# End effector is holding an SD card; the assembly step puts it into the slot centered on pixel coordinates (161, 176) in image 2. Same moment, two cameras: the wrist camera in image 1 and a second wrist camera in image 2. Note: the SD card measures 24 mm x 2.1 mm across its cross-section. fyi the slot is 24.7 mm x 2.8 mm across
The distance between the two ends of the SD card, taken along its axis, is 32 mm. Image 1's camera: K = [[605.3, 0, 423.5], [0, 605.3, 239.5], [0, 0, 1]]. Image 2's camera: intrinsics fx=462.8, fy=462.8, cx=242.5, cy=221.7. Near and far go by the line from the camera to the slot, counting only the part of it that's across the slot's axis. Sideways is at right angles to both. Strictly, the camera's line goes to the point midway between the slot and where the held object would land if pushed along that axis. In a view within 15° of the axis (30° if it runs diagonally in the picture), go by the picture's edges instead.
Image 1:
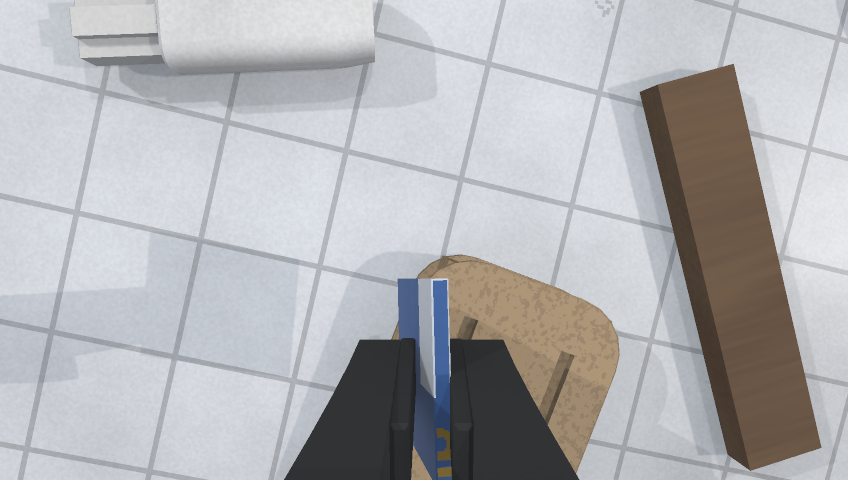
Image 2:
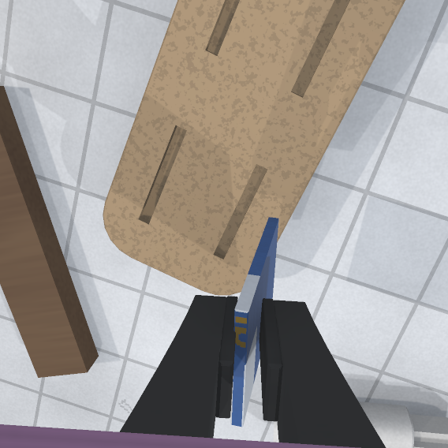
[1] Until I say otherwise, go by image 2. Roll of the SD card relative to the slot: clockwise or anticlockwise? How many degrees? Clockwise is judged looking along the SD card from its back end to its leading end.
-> anticlockwise, 21.3°
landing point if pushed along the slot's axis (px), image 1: [402, 337]
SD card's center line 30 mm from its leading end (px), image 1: [439, 378]
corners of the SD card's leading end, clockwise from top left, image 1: [397, 278], [409, 278], [413, 421], [400, 422]
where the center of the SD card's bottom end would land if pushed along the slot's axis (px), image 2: [272, 249]
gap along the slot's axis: 9.6 mm
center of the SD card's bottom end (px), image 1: [405, 349]
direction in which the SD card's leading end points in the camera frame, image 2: [0.21, -0.43, 0.88]
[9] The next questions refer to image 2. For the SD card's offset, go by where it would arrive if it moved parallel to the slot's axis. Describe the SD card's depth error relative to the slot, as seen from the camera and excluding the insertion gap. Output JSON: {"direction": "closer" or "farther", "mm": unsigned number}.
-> {"direction": "farther", "mm": 2.8}
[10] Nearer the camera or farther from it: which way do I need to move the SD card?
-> Nearer the camera.
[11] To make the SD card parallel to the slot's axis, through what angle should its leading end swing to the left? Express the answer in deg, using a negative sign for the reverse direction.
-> 1.3
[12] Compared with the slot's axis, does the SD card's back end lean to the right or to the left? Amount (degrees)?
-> left, 1.3°
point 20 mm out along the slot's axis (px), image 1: [581, 457]
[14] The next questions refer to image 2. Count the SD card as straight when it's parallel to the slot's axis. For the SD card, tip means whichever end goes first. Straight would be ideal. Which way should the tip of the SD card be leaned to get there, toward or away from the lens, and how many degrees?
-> Away from the lens, 8.4°
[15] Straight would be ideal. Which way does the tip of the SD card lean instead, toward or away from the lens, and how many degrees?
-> Toward the lens, 8.4°
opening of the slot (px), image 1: [544, 413]
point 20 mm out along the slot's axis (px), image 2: [131, 201]
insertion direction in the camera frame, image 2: [0.12, -0.33, 0.94]
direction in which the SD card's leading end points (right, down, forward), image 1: [-0.17, 0.06, 0.98]
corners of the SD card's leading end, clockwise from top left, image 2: [268, 216], [279, 217], [271, 312], [262, 310]
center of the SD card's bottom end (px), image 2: [270, 266]
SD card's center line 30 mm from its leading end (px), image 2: [241, 364]
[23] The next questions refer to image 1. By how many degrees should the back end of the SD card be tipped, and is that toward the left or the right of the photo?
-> 7.6°, toward the left.
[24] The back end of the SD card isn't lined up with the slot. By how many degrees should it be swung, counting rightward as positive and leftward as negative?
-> -7.6°
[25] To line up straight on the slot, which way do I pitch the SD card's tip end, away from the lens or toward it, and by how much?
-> Toward the lens, 3.8°
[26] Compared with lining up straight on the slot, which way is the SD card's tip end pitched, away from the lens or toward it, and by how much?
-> Away from the lens, 3.8°
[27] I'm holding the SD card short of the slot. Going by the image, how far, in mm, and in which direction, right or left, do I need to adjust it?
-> 15.6 mm, right
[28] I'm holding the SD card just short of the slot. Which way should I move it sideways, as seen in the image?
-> Right.
